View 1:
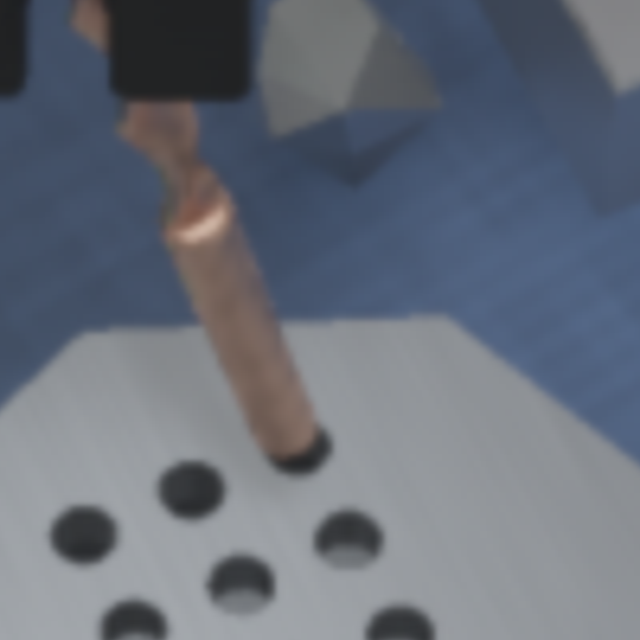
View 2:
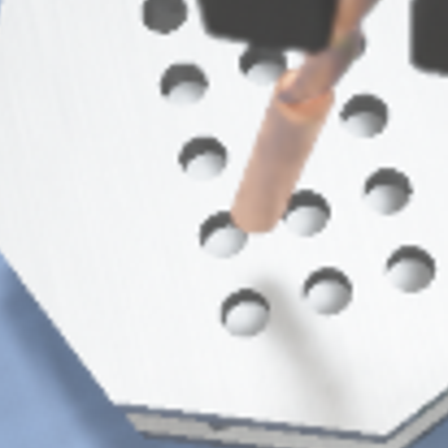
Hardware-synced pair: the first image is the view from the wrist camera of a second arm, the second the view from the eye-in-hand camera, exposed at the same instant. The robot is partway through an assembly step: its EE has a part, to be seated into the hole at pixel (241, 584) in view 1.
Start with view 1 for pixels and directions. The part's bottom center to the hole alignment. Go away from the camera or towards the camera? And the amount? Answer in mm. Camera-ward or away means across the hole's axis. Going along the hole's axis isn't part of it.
Towards, 6 mm
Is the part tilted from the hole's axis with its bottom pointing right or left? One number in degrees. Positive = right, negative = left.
11
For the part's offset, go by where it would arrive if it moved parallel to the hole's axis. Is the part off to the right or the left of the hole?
It's off to the right.
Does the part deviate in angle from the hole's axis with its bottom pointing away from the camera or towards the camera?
Away
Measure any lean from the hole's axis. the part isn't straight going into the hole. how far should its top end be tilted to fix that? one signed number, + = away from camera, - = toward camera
+3°
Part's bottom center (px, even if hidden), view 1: (285, 429)
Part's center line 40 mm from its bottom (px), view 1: (181, 183)
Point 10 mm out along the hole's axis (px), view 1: (240, 529)
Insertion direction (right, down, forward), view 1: [0.00, 0.38, 0.92]
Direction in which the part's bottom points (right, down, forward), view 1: [0.19, 0.33, 0.92]
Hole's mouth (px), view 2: (305, 212)
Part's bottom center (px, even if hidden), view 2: (255, 212)
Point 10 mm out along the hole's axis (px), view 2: (301, 187)
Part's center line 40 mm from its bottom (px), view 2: (312, 74)
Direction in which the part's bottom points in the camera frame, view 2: [-0.17, 0.30, 0.94]
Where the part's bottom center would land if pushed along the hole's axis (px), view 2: (266, 253)
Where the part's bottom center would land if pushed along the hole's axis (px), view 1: (285, 525)
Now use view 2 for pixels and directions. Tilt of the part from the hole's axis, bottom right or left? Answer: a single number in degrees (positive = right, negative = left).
-11
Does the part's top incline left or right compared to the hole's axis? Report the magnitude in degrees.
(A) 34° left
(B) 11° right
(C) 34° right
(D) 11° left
B
